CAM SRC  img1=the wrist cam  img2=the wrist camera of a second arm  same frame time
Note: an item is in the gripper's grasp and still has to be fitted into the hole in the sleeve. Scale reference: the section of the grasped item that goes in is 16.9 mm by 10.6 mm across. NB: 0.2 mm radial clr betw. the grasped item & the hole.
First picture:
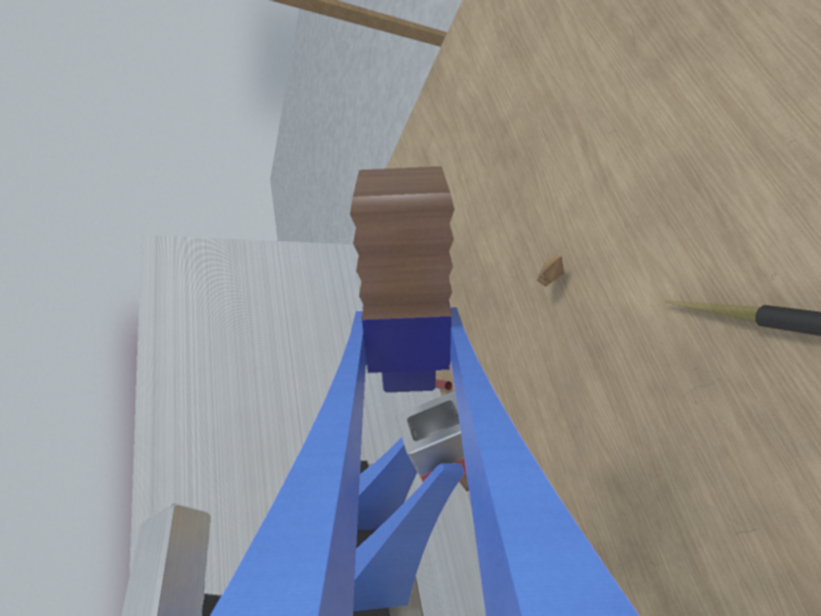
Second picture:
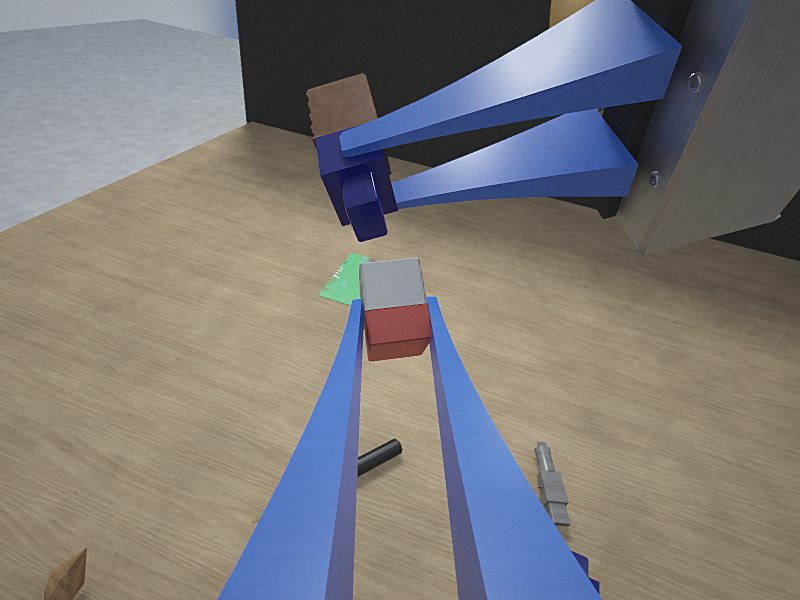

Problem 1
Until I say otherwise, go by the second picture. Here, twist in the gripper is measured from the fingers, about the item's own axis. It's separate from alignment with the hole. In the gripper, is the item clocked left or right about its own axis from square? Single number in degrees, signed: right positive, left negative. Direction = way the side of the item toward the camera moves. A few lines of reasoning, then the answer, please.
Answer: Across its tip, its midline runs from x=352, y=226 to x=382, y=218
Square in the fingers, that would run from x=352, y=226 to x=382, y=218
So it's rolled about 0°
Answer: 0

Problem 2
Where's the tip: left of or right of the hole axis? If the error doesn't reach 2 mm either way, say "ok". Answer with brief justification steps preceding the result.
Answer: Tip at x=367, y=222, hole at x=387, y=275
Gap along the axis ≈ 17.8 mm
Pushed straight in, it lands at x=374, y=274
Its miss has a component of 12.1 px left
Scale that way ≈ 3.25 px/mm
Offset = 12.1 / 3.25 = 3.7 mm
Answer: left

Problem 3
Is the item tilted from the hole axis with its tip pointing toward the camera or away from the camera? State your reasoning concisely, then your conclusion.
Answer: Tip at x=367, y=222
50 mm back along its center line: x=348, y=128
If it were straight, that would be at x=350, y=96
The difference has a component of 27.5 px away from the camera
At about 2.02 px/mm, that's 27.5 / 2.02 = 13.6 mm
Its rear end leans asin(13.6 / 50) = 16° that way, so its tip points toward the camera
Answer: toward

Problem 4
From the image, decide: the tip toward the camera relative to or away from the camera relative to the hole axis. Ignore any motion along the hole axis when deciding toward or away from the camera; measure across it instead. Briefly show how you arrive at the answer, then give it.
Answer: The second picture: tip at x=367, y=222, hole at x=387, y=275
The first picture: tip at x=409, y=381, hole at x=433, y=420
Let g be the gap along the axis, d the offset away from the second picture's camera, and s the offset to the right in the second picture
s ≈ -3.7 mm
In the second picture it looks 17.5 mm out along the axis: 0.93 g - 0.37 d - 0.01 s = 17.5
In the first picture it looks -2.1 mm across the axis (right is positive): 0.99 d - 0.13 s = -2.1
Solving: g = 17.7 mm, d = -2.6 mm
Answer: toward

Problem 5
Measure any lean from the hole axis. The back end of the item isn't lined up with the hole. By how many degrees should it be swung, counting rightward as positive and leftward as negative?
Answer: +3°

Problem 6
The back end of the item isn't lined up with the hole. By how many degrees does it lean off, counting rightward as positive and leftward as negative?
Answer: -3°

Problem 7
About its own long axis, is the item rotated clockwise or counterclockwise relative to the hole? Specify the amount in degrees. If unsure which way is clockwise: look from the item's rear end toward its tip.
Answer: 12° clockwise
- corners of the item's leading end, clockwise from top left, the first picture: x=384, y=371, x=432, y=369, x=435, y=390, x=384, y=392
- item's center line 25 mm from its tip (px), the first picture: x=406, y=316
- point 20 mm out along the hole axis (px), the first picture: x=416, y=382
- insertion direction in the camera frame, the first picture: [0.30, 0.74, 0.60]
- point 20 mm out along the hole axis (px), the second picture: x=378, y=218
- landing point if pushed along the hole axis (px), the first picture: x=424, y=414

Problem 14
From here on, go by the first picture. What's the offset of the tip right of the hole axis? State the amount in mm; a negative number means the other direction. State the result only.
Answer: -2.0

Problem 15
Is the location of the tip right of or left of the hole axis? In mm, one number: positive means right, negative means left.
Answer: -2.0
